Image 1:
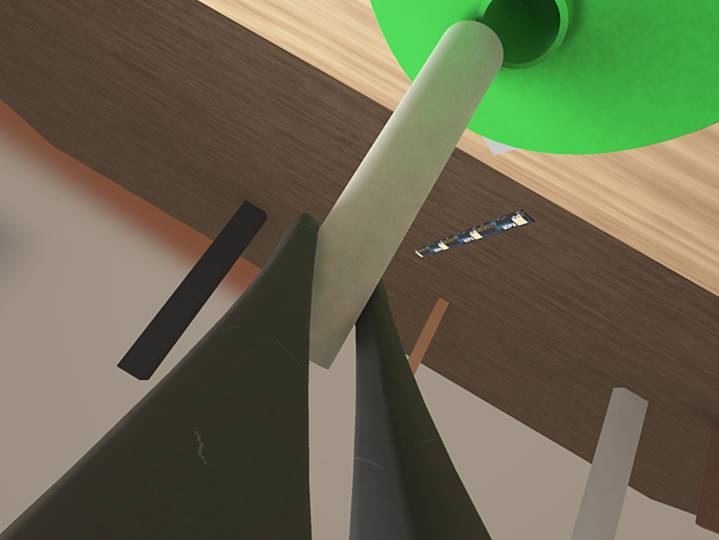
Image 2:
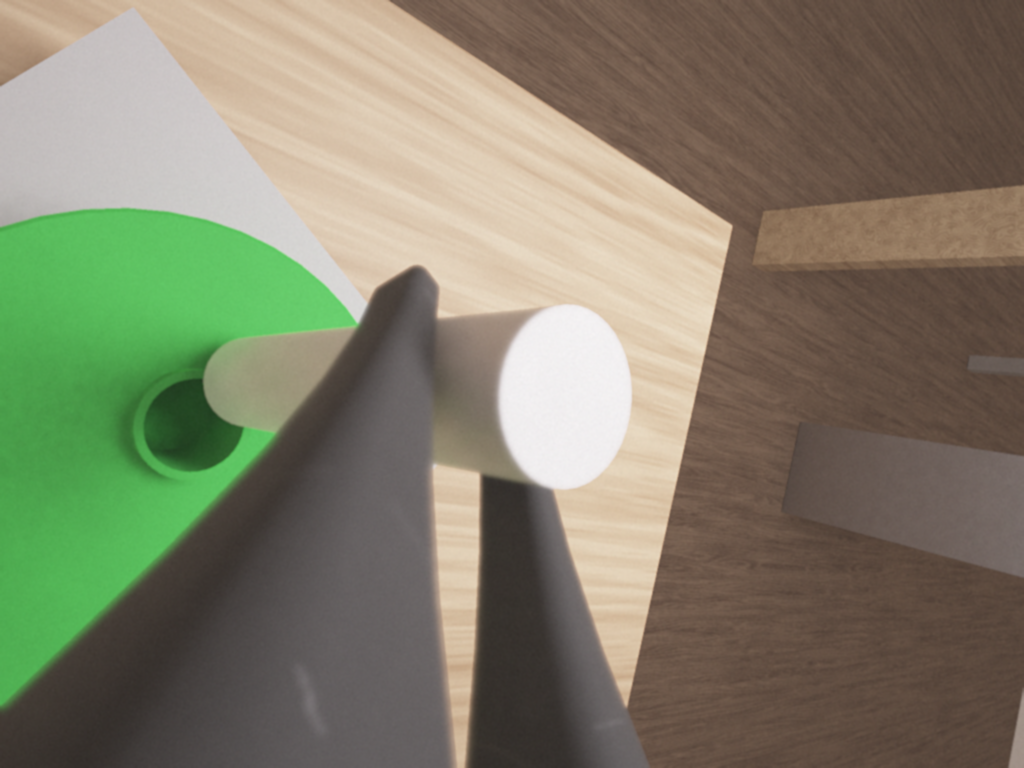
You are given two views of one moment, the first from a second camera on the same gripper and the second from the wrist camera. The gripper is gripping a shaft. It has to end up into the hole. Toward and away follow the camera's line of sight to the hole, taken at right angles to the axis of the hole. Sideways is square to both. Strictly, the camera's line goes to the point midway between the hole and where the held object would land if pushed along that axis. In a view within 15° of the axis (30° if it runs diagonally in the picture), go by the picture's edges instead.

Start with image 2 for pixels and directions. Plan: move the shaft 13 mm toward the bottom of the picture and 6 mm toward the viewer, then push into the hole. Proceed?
Not yet. Swing the shaft's back end 5 deg toward the bottom of the picture, pivoting on its tip. Then make that move, and push it straight in.

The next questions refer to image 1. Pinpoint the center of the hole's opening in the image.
[518, 27]

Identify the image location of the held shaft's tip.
[470, 53]

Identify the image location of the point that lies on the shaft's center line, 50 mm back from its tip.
[393, 182]

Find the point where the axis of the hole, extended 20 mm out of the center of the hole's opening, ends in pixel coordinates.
[491, 74]

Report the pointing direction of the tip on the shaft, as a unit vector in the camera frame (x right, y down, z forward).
[0.49, -0.84, 0.23]

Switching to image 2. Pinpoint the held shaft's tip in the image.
[250, 382]

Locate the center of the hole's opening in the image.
[195, 425]

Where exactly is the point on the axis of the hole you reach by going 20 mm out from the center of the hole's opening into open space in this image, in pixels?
[223, 441]

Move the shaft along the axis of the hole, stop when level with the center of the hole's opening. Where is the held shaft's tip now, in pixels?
[247, 381]

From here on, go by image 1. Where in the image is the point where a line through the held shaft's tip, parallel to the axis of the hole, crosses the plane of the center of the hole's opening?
[473, 49]

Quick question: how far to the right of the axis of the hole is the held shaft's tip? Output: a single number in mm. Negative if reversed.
-8
